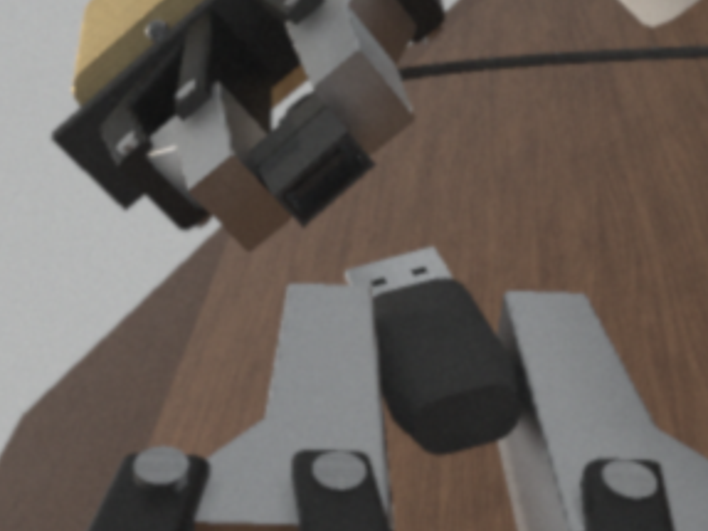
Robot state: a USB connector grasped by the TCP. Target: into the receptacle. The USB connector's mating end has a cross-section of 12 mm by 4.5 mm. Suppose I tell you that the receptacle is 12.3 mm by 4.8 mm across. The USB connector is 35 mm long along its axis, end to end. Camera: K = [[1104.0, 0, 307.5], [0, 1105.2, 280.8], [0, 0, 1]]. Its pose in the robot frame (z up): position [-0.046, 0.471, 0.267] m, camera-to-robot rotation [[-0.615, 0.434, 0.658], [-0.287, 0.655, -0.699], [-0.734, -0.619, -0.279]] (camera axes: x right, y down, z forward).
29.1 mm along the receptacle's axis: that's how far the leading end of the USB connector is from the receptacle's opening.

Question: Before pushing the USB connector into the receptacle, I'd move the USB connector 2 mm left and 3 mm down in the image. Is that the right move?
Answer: No. That move goes the wrong way. Tilt the USB connector's tail end 4° right, pivoting on its tip. Twist it 27° counterclockwise, as seen from its tail end. Shift the USB connector 2 mm left and 3 mm up in the image. Then push it straight in.
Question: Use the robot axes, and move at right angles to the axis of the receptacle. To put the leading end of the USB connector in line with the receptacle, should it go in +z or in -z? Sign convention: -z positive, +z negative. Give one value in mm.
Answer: -3
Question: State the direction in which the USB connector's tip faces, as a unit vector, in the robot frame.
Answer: [0.49, -0.86, 0.13]
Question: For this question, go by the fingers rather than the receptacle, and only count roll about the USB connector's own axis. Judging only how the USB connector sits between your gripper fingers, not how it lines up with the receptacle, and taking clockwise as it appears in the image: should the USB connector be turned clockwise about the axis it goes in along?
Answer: Yes
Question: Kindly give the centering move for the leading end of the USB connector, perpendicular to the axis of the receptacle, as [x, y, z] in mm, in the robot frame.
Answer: [-0.8, 0.2, 3.4]
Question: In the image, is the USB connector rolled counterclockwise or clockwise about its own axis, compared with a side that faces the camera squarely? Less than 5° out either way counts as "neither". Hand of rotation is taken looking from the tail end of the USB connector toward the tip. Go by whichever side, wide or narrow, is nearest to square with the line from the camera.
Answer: Clockwise
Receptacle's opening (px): (325, 180)
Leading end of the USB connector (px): (392, 272)
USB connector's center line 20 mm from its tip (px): (430, 348)
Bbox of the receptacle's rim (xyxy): [284, 142, 365, 217]
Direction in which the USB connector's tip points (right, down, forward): [-0.15, -0.43, 0.89]
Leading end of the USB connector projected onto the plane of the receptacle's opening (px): (338, 196)
